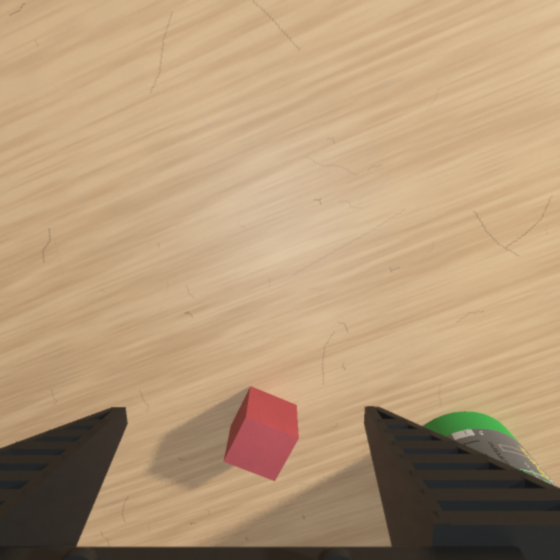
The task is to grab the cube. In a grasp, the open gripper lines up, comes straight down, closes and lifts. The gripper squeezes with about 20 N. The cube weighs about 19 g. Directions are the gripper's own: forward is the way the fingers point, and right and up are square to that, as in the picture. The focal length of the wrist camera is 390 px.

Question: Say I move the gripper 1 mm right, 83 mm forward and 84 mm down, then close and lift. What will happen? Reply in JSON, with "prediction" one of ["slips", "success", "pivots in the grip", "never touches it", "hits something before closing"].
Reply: {"prediction": "slips"}
